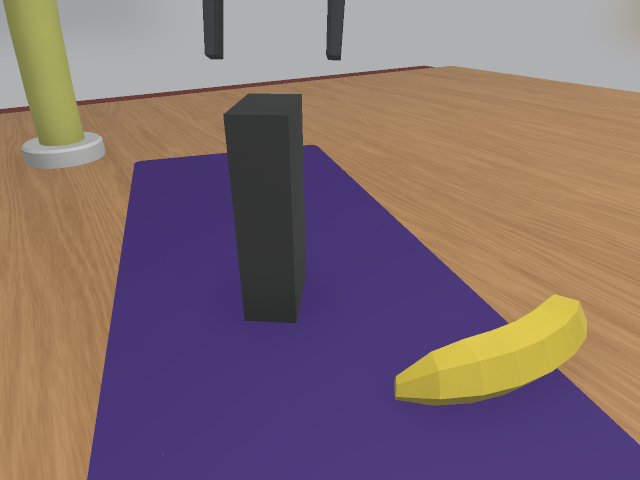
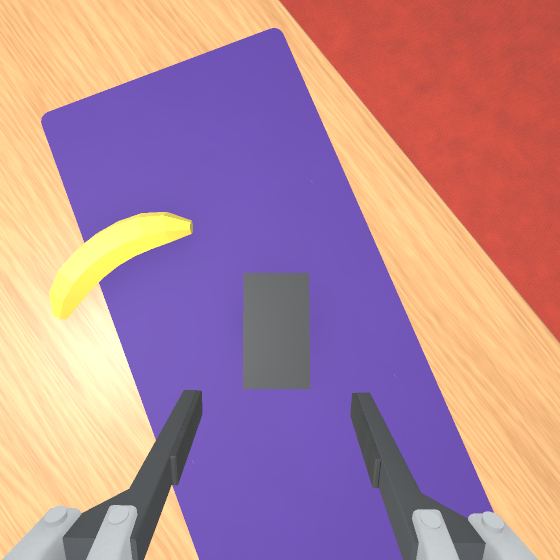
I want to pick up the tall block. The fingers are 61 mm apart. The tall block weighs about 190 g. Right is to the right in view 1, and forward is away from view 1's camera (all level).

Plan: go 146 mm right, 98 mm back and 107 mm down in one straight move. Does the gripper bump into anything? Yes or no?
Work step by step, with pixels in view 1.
Path of the gripper's tip: (273, 57) to (567, 314)
Height above the table: 143 mm to 37 mm
After 34 mm, a finger hits the tall block at (251, 95).
Answer: Yes
